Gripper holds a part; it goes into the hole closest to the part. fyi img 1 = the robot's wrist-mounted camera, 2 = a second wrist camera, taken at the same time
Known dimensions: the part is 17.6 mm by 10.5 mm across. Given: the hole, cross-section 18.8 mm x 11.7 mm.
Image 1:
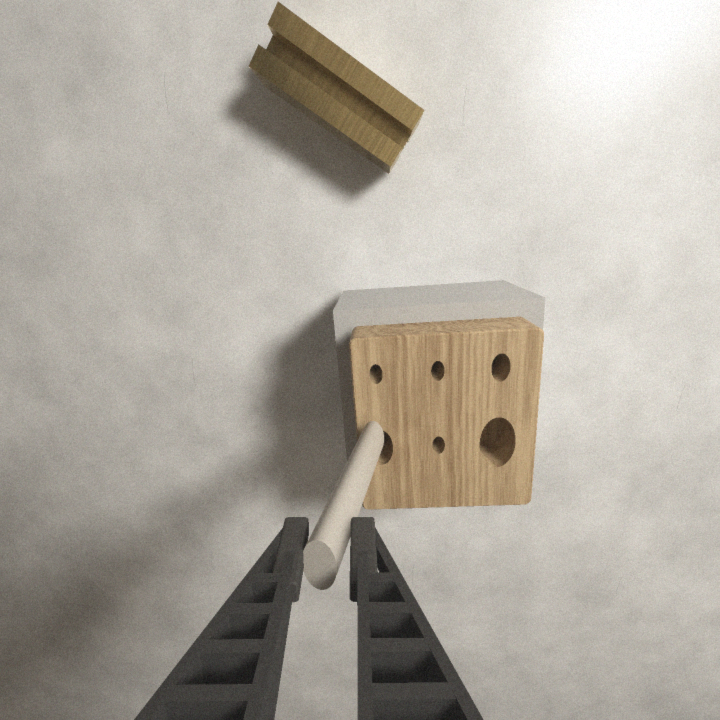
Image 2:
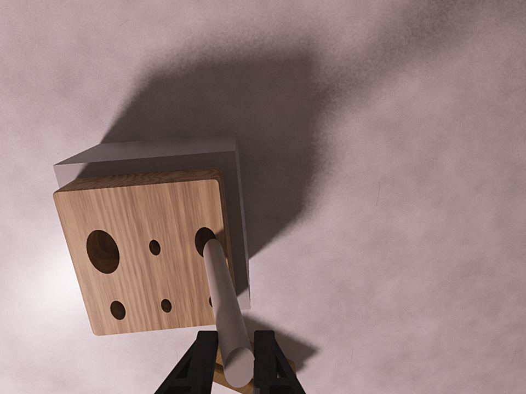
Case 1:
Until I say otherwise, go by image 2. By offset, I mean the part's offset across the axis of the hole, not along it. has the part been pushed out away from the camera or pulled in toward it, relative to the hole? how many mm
pushed out away from the camera, 4.8 mm
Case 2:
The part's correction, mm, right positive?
-4.8 mm
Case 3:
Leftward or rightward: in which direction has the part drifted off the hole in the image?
Rightward
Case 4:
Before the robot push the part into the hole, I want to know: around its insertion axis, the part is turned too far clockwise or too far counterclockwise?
Too far clockwise
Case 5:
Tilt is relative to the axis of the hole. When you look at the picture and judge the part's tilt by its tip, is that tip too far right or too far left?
The tip is too far left.
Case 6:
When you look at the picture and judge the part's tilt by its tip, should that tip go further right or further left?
The tip should go further right.
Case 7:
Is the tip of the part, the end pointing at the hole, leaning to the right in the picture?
No
